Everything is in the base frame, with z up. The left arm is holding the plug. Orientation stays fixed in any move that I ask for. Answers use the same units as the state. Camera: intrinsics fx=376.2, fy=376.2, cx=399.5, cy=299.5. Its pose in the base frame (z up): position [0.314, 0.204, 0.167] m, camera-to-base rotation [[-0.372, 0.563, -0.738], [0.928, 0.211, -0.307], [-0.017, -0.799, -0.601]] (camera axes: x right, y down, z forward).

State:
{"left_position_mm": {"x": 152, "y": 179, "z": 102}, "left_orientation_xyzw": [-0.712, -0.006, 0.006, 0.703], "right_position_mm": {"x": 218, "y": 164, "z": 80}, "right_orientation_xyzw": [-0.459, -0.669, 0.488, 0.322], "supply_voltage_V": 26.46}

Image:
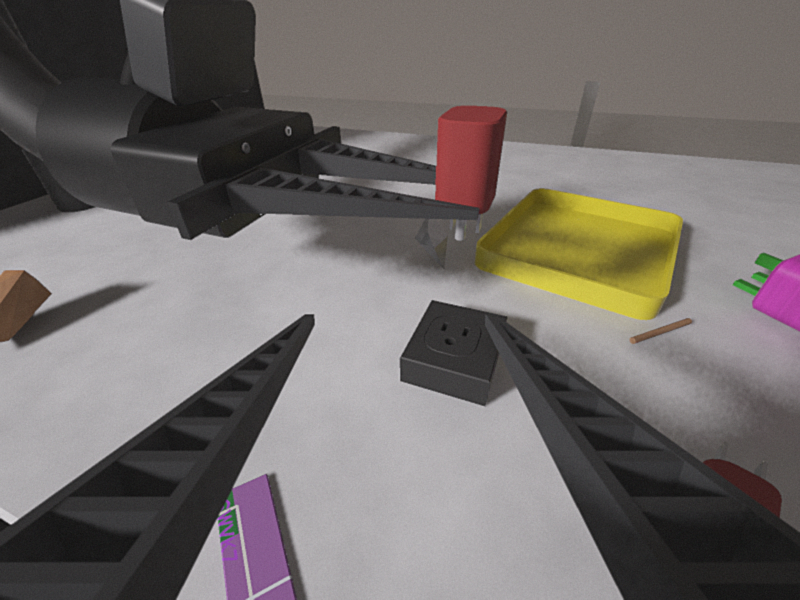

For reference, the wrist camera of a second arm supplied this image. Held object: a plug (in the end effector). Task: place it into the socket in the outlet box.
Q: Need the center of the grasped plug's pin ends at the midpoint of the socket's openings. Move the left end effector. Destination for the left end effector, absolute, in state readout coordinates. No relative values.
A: {"x": 153, "y": 179, "z": 38}
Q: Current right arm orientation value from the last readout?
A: [-0.459, -0.669, 0.488, 0.322]
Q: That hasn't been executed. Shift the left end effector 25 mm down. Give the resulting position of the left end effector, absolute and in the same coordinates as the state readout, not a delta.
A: {"x": 152, "y": 179, "z": 77}
